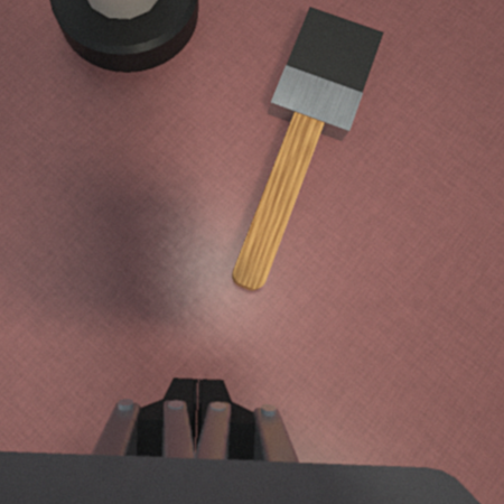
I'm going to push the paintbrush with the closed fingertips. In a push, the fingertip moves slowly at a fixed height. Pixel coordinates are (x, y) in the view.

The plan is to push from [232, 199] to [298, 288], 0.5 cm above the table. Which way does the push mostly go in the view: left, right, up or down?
down

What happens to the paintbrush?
It slides, and turns counterclockwise by about 20° (seen from above).
